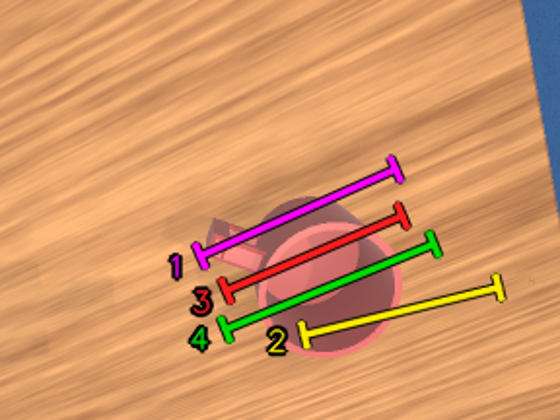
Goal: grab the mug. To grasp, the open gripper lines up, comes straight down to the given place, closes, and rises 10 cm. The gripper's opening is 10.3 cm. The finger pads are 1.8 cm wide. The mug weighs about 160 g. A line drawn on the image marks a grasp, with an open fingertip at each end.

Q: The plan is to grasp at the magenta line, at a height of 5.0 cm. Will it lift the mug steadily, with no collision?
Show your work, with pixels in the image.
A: Open fingertips: (200, 256) and (395, 169)
Way in: clear.
The fingers overlap it by 2.6 cm from their tips.
Width at the pads: 4.3 cm
Once gripped, the pads press on it head-on.
Weight: about 160 g
Center of mass: (304, 265), 3.1 cm horizontally from the middle of where it's gripped
The pads can hold that.
Answer: Yes.
